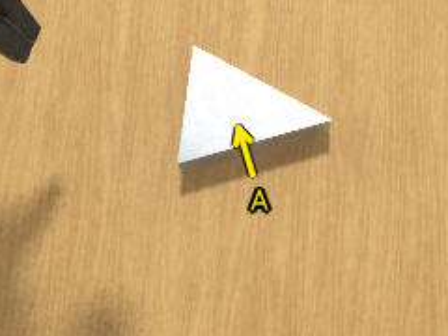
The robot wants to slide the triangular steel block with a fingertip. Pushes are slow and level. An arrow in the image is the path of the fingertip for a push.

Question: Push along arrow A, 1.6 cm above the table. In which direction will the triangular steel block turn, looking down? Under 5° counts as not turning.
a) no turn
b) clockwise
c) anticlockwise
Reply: a

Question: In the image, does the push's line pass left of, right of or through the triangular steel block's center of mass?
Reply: Through it

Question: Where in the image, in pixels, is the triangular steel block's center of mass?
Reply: [235, 115]
